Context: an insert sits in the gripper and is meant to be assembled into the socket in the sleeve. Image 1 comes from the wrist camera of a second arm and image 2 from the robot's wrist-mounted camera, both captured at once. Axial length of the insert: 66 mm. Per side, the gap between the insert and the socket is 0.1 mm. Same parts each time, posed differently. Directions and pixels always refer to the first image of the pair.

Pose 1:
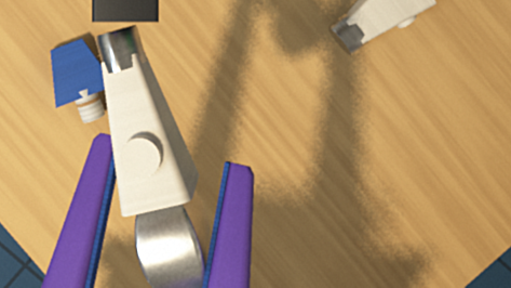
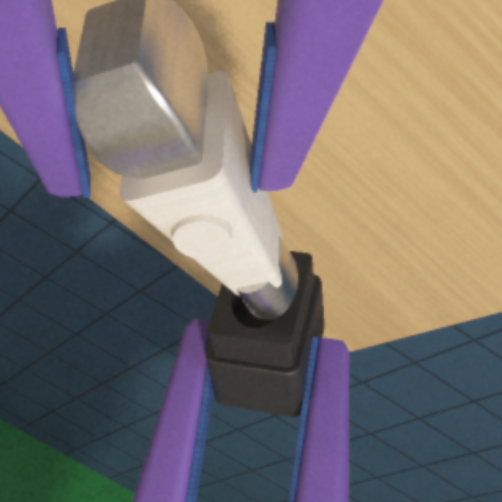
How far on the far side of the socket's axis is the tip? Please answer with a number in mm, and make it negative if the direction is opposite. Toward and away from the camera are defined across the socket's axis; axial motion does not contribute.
-0.1
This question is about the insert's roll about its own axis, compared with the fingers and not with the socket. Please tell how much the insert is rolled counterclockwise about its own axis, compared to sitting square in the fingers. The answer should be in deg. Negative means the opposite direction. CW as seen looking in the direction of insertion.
-7
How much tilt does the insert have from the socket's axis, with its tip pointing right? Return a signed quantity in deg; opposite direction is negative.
-16
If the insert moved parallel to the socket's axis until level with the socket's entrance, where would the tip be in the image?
(115, 18)

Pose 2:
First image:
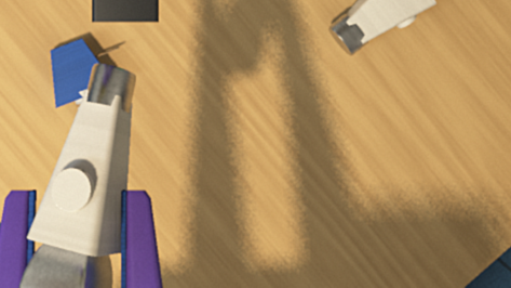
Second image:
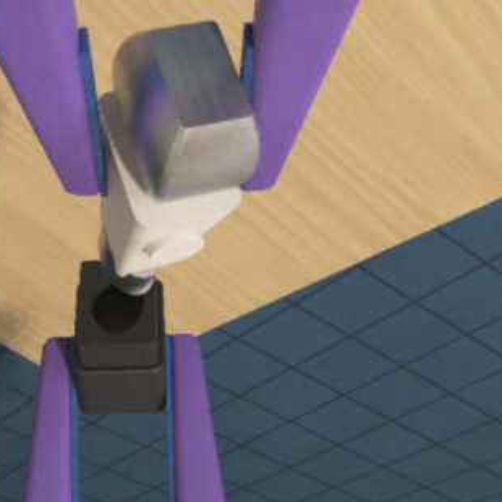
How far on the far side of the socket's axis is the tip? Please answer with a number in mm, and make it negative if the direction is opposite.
0.0
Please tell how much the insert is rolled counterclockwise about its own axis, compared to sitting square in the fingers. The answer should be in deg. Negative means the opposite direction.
17
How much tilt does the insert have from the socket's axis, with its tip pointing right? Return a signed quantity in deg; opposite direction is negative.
12
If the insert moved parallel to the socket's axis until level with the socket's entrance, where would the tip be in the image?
(115, 18)
